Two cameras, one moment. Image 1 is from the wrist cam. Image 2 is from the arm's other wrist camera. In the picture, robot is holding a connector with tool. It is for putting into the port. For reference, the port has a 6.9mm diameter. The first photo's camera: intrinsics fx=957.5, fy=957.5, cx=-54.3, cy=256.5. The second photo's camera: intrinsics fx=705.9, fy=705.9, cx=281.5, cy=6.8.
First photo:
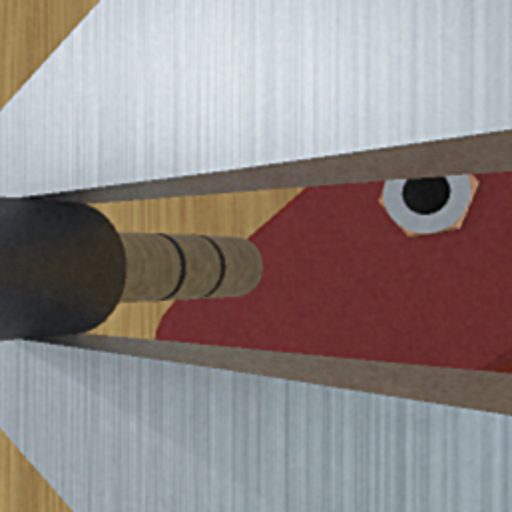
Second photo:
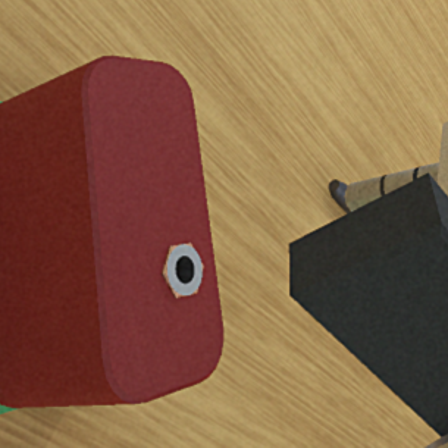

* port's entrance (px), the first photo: (426, 192)
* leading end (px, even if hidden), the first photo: (238, 266)
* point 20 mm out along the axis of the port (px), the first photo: (377, 183)
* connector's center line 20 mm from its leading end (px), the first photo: (135, 267)
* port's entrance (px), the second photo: (185, 269)
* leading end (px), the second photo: (351, 199)
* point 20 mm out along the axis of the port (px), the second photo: (242, 259)
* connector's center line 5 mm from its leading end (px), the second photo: (371, 195)
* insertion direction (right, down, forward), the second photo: [-0.77, 0.33, 0.55]
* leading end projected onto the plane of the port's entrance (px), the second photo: (156, 242)
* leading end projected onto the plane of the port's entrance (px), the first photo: (422, 269)
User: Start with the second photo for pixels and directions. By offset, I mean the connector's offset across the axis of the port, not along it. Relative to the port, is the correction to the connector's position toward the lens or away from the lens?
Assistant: Away from the lens
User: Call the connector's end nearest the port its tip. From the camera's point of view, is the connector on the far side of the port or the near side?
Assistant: The near side
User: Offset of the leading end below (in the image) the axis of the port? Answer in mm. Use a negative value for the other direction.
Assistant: -7.9
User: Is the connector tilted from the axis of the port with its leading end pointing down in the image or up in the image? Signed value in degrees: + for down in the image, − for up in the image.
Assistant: 0.3
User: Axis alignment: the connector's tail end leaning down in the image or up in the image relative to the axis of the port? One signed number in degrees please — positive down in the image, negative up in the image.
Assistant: -0.3
